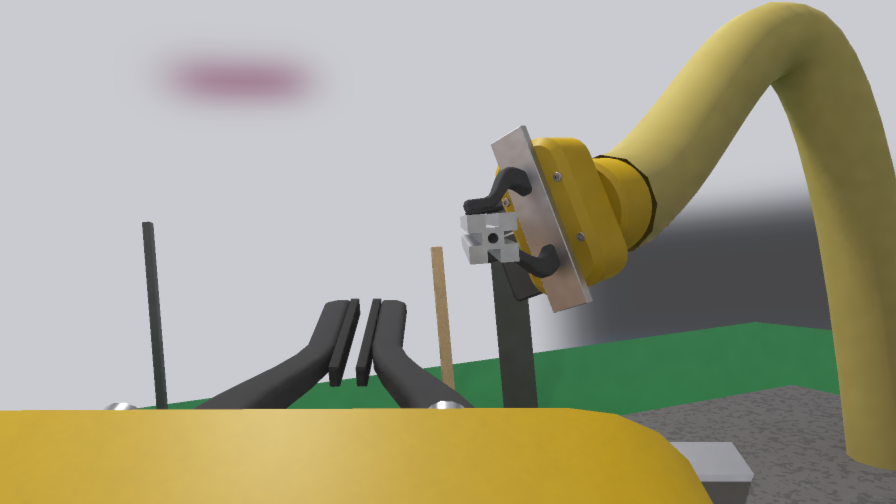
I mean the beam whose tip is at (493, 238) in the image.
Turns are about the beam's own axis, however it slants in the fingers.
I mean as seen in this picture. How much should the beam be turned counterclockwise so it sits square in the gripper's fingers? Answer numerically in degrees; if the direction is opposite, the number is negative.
16
